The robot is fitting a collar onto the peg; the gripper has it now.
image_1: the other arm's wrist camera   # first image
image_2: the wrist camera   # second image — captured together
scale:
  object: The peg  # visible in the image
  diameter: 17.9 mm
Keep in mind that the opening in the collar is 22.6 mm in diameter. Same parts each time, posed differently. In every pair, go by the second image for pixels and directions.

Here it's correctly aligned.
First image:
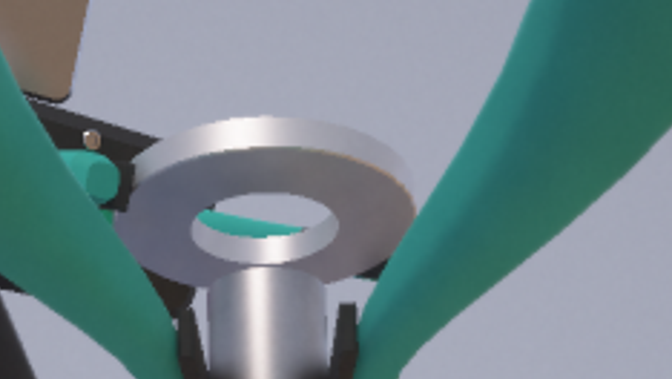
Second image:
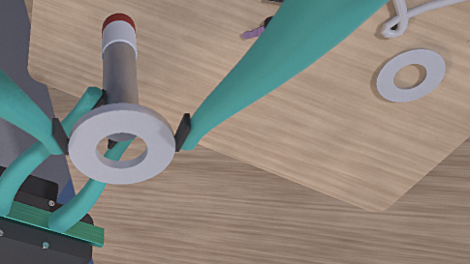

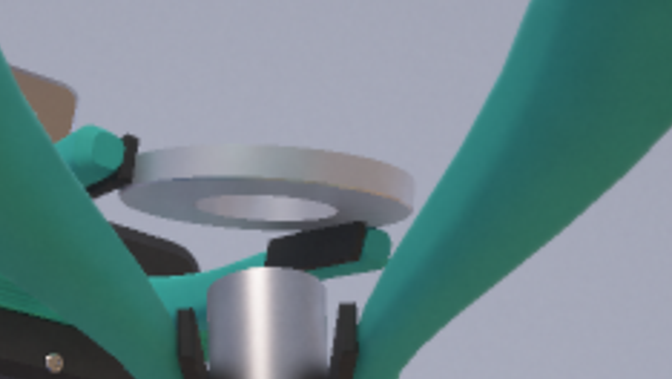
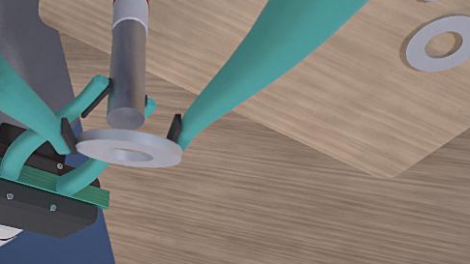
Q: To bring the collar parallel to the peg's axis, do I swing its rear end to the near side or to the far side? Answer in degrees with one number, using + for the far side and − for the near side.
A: -19

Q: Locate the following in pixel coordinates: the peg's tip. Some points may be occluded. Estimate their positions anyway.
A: (125, 119)

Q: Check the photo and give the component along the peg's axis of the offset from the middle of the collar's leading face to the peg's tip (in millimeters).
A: 15.9 mm

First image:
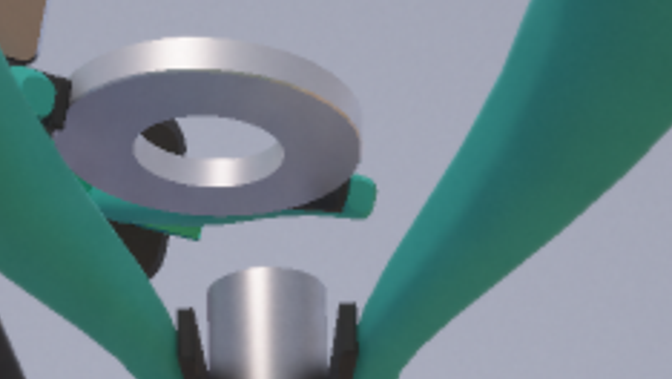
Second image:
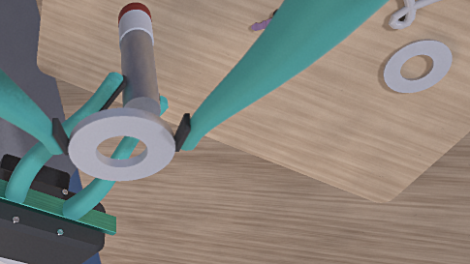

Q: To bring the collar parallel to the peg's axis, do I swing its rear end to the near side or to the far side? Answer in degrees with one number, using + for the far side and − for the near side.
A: -6

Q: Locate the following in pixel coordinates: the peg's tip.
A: (141, 112)

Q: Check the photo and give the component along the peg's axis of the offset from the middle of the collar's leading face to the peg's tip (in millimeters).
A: 20.1 mm
